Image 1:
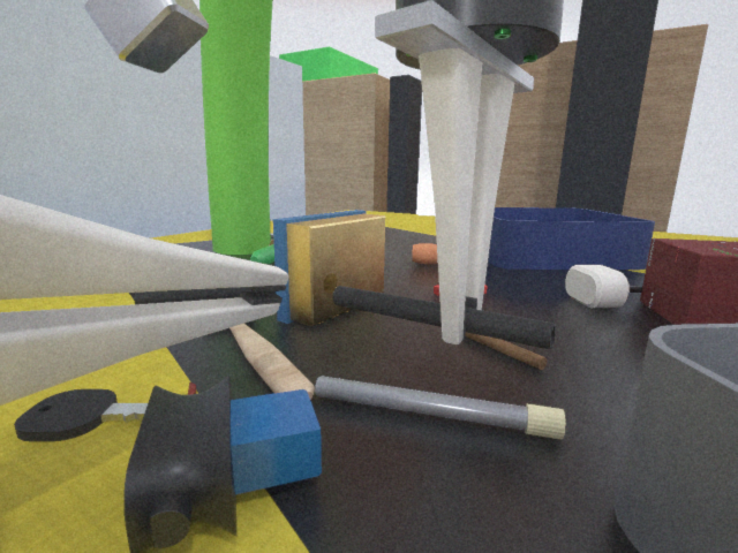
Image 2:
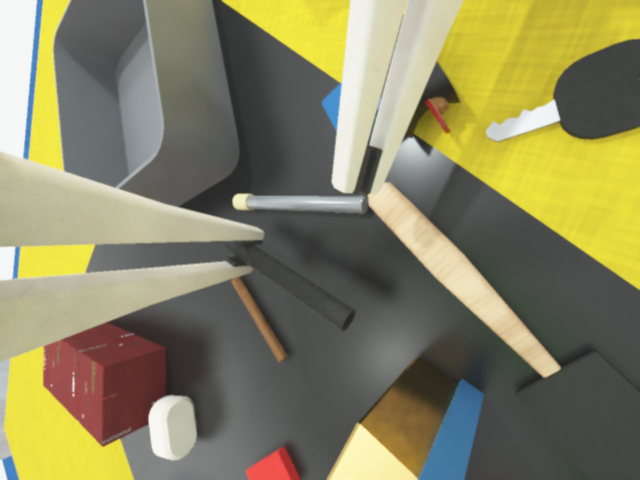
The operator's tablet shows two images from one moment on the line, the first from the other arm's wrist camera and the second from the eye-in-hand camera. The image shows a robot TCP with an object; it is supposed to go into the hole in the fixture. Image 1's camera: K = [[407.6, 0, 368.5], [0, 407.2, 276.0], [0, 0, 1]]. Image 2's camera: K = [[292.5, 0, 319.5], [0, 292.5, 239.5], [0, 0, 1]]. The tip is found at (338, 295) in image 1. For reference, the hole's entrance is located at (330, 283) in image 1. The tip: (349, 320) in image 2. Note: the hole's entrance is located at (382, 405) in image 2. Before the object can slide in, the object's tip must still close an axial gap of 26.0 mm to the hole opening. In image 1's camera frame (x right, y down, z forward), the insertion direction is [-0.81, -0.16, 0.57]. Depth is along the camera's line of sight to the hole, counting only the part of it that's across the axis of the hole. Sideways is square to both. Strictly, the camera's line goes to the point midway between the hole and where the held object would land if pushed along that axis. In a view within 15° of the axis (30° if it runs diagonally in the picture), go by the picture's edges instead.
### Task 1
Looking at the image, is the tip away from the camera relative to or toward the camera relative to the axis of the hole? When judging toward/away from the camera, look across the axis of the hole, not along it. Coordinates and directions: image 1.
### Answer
Toward

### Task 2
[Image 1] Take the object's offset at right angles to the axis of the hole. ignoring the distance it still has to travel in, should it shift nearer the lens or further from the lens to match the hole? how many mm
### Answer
further from the lens, 22 mm

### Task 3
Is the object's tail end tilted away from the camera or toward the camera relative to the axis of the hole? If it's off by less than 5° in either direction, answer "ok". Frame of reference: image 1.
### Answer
ok

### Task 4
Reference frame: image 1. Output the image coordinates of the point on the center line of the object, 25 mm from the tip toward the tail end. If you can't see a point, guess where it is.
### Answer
(380, 303)

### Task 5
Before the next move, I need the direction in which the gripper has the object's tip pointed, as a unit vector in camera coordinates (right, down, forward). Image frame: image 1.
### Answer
[-0.82, -0.12, 0.55]

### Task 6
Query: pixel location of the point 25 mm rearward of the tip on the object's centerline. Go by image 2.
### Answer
(303, 289)

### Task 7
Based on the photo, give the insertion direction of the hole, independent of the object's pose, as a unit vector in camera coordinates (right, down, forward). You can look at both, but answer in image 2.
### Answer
[0.74, 0.44, -0.51]

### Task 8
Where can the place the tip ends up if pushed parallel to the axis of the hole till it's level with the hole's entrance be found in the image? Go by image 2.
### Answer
(405, 362)

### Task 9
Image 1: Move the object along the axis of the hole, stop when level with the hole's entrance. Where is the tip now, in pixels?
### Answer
(302, 286)
